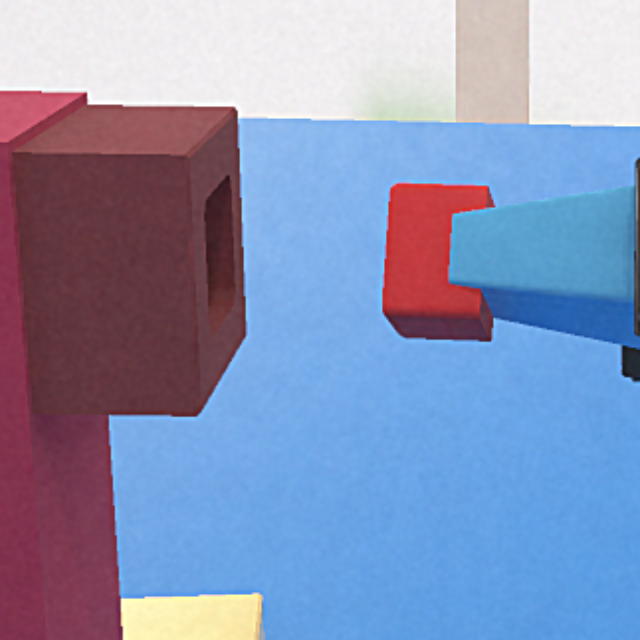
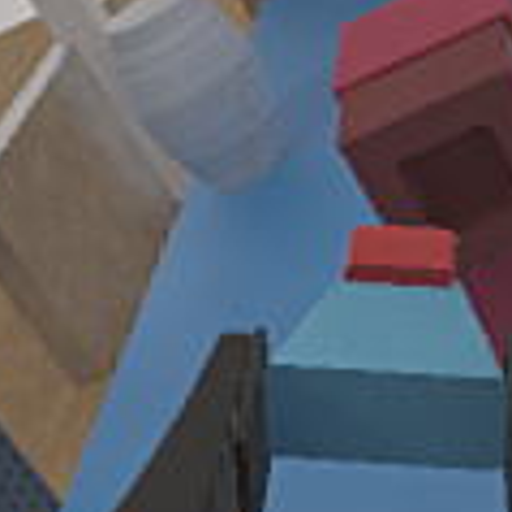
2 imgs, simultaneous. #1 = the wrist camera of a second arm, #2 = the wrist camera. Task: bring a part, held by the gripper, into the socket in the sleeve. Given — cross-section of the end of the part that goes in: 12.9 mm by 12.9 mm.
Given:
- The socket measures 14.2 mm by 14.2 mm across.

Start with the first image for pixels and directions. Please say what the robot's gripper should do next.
Tilt the part's rear end 4° farther from the camera, pivoting on its tip. Turn it 28° counterclockwise, as seen from its rear end. Move the part 0.5 mm up in the image and 8.1 mm farther from the camera. Then guide it straight in.

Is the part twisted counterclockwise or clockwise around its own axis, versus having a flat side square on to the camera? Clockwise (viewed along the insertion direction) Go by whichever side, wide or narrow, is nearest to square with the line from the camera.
clockwise

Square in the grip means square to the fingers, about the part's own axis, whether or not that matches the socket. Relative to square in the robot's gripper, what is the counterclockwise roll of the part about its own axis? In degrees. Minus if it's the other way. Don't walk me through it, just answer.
-2
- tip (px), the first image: (395, 262)
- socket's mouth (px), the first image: (220, 254)
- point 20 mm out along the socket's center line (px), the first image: (417, 257)
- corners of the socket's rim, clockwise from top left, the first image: (230, 171), (236, 301), (210, 341), (203, 201)
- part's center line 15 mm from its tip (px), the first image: (550, 267)
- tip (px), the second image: (403, 269)
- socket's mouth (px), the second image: (463, 184)
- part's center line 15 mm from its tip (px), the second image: (394, 341)
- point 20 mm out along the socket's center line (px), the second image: (467, 261)
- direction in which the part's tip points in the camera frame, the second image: [0.06, -0.49, 0.87]
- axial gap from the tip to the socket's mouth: 18.5 mm
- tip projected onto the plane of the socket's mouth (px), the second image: (405, 197)
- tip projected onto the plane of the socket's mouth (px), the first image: (204, 259)
